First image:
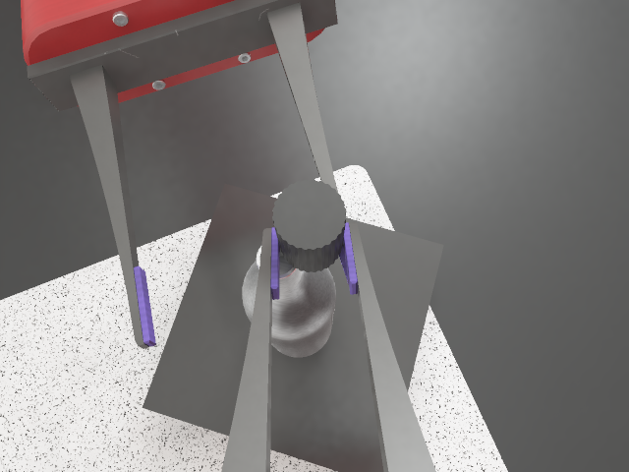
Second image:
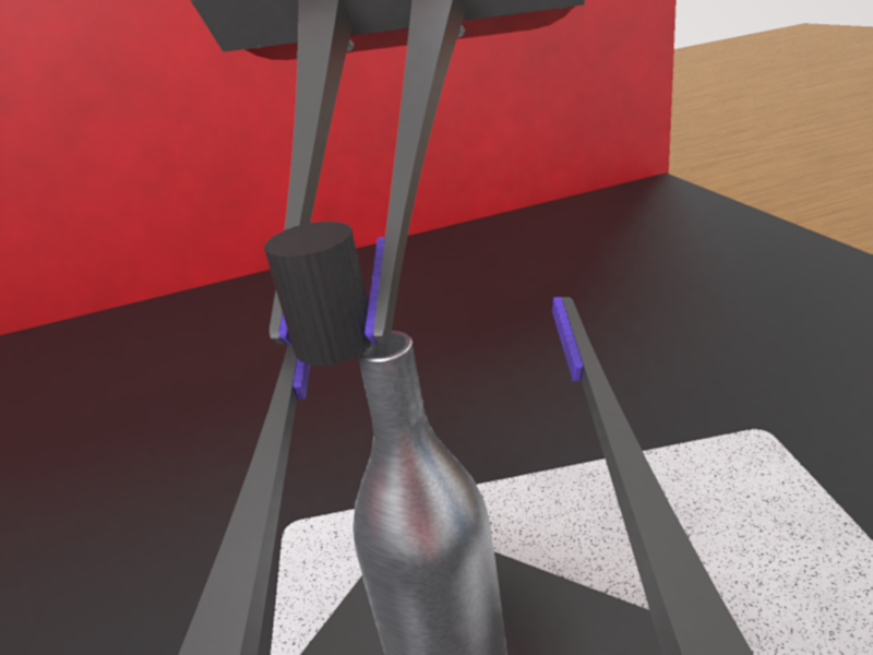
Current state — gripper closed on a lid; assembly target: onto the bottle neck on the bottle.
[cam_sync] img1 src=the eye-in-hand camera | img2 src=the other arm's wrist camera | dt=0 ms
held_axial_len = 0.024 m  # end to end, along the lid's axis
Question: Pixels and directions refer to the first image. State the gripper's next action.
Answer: Shift the lid 9 mm to the left and 4 mm toward the bottom of the picture. Then guide it straight on.
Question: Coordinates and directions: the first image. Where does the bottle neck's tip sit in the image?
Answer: [277, 257]
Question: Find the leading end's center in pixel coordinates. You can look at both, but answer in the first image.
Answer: [311, 241]
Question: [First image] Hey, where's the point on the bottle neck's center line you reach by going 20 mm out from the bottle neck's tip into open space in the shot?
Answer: [271, 237]
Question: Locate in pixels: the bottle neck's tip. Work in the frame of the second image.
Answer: [383, 344]
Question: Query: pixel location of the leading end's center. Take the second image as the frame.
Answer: [334, 343]
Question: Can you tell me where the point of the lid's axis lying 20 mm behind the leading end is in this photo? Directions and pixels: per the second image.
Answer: [313, 256]
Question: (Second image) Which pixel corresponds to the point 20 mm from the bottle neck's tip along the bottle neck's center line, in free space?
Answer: [366, 259]
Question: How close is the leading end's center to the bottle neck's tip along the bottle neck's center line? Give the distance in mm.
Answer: 3 mm
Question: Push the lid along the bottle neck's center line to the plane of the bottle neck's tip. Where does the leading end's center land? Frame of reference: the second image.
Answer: [337, 353]
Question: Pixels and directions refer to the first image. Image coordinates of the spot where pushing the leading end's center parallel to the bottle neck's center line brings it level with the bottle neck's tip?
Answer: [311, 244]
